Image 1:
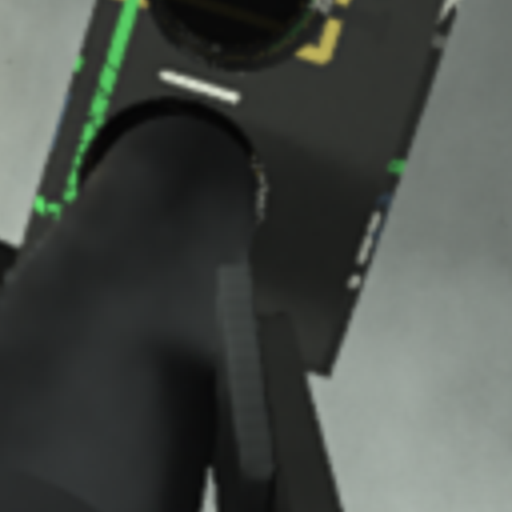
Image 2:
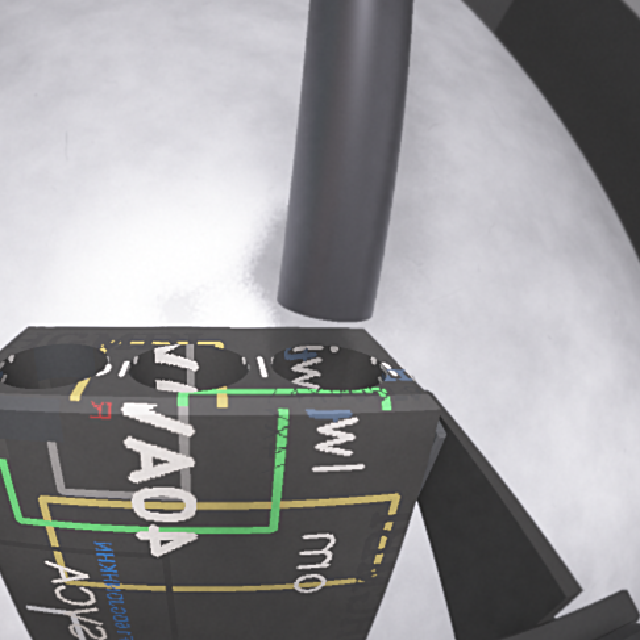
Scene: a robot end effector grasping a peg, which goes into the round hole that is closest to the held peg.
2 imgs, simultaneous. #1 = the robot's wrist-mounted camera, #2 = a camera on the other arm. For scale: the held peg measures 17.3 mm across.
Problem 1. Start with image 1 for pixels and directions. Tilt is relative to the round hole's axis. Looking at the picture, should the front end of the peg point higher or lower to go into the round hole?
lower
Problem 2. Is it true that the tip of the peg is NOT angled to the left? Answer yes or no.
yes
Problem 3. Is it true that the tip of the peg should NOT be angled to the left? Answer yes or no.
no
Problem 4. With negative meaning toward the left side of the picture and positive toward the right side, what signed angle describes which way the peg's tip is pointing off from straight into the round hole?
+4°
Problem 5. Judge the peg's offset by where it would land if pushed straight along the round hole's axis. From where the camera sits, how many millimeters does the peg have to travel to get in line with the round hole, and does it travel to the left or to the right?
1 mm, to the left
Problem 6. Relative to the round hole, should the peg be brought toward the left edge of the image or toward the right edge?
It should be brought toward the left edge.
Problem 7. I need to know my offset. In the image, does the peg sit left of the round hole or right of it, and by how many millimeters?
Right of it, 1 mm
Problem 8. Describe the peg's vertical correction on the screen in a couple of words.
Move it down
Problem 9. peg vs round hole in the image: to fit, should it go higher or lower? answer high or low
low
